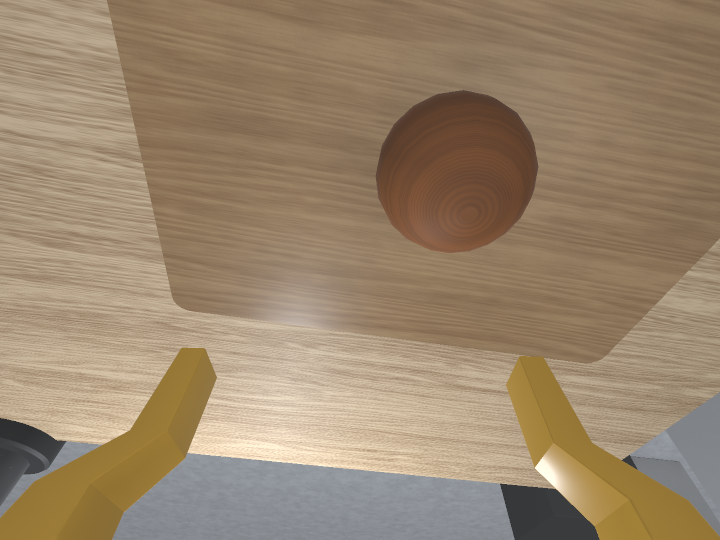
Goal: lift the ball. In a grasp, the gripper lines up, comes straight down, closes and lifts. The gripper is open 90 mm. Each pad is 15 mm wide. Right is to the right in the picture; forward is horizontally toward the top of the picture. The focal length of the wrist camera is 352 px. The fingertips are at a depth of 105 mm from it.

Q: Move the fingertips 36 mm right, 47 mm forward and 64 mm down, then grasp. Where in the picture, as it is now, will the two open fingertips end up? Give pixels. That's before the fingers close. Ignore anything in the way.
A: (339, 136) and (592, 141)

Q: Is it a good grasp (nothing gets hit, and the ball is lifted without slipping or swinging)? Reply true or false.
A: false

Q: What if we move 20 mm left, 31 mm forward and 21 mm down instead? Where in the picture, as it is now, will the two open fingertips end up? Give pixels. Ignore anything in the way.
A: (140, 238) and (447, 245)

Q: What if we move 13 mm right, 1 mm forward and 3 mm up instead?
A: (251, 370) and (561, 378)

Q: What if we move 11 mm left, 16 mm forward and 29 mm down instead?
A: (196, 262) and (464, 268)

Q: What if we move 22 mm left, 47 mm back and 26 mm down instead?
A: (211, 378) and (414, 384)

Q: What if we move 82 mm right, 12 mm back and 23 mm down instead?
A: (462, 335) and (710, 341)

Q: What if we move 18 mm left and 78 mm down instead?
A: (230, 227) and (420, 231)

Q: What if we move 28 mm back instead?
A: (233, 412) and (491, 419)

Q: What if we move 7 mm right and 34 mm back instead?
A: (256, 422) and (507, 429)
